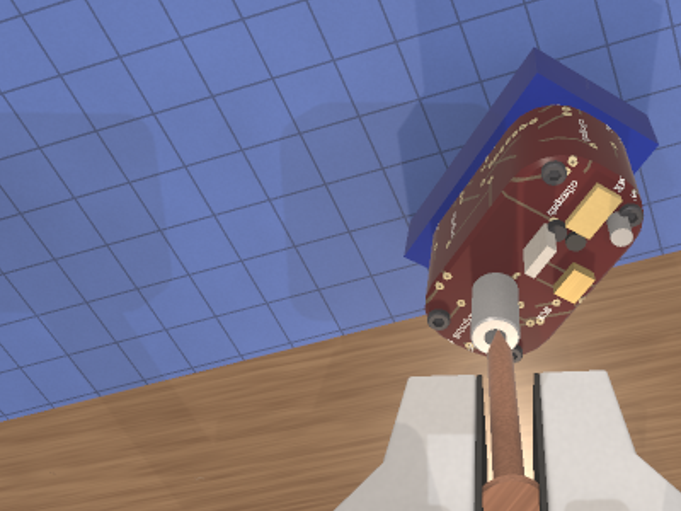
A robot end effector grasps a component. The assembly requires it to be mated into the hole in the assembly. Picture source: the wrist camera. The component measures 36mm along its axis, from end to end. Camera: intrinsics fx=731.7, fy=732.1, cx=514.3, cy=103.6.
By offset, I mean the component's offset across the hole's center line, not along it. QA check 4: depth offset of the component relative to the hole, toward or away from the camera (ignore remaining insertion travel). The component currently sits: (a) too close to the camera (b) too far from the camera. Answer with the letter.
a

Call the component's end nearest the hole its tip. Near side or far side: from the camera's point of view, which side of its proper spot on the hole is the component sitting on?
Near side

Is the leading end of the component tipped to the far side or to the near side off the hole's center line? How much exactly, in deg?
10° to the far side

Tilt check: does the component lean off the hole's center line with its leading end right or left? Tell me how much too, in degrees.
2° left

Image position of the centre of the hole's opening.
(495, 337)

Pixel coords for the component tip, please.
(498, 331)

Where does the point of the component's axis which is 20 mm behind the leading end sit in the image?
(504, 417)

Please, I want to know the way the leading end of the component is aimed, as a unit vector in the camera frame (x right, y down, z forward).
[-0.06, -0.28, 0.96]

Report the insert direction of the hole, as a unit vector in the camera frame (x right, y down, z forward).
[-0.02, -0.45, 0.89]

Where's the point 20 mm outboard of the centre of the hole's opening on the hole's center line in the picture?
(495, 426)

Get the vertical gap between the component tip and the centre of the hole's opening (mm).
14.8

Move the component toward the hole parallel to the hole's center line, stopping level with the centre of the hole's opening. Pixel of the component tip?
(497, 272)

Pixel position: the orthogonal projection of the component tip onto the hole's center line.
(495, 400)

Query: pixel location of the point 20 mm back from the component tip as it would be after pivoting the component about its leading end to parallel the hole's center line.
(498, 437)

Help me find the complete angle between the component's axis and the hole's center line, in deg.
10
